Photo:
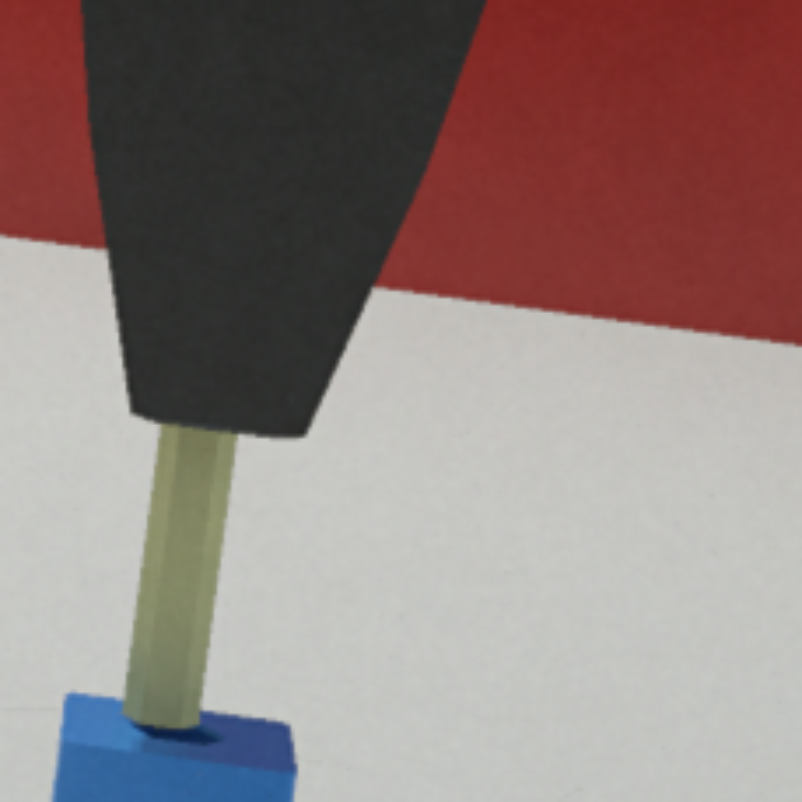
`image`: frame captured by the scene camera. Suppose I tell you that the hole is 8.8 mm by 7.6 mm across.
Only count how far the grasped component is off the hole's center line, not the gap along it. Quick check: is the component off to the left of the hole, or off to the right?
It's off to the left.
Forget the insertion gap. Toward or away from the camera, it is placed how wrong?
Too far away from the camera
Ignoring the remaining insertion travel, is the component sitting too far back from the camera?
Yes.
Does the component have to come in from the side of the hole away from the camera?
Yes
